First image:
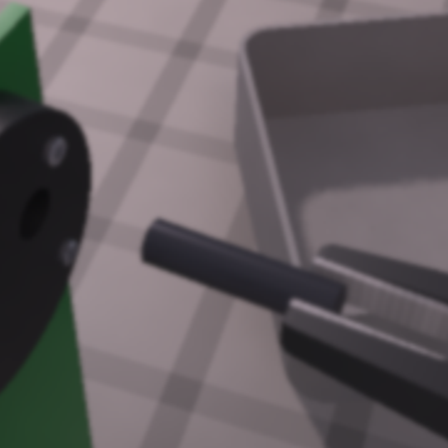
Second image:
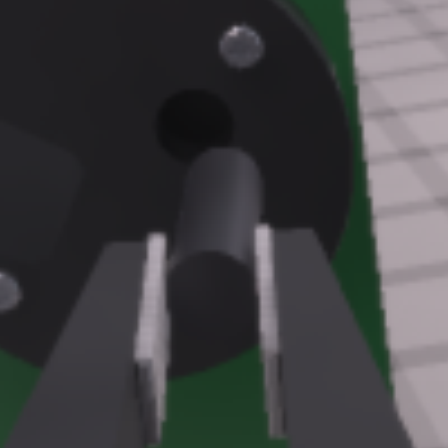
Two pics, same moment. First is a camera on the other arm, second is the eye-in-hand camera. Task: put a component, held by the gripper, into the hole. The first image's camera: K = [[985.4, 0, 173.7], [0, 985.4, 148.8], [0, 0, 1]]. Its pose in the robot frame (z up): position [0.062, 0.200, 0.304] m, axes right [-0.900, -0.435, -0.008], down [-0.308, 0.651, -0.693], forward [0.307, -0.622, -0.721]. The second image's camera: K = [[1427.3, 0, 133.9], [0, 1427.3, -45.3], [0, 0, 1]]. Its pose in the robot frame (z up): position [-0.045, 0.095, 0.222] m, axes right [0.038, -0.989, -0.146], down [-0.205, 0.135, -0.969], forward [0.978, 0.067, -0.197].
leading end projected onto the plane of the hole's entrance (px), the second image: (223, 120)
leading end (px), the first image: (152, 240)

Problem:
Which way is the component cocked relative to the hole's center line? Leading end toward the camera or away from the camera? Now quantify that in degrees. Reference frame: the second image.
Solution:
away, 4°
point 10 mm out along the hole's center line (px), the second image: (193, 152)

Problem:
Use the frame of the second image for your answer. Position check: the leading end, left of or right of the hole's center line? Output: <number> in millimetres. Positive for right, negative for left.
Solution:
3.9

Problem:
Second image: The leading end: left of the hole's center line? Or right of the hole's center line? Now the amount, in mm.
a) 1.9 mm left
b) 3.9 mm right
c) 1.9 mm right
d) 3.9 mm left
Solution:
b
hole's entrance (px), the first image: (35, 213)
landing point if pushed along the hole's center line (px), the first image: (46, 198)
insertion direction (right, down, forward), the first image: [-0.89, -0.32, 0.32]
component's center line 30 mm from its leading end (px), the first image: (302, 295)
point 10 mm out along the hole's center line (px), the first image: (80, 232)

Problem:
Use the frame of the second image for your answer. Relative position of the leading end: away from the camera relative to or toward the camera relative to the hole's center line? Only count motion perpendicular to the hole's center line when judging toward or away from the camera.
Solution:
toward

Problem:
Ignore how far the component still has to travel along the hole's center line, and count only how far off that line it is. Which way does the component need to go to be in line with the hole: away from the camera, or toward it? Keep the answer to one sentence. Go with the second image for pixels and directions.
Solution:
It needs to go away from the camera.
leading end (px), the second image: (224, 183)
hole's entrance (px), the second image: (194, 126)
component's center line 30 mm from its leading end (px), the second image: (214, 271)

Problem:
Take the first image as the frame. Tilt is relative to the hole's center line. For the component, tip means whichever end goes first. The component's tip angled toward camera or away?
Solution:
away

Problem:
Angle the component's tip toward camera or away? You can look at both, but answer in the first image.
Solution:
toward
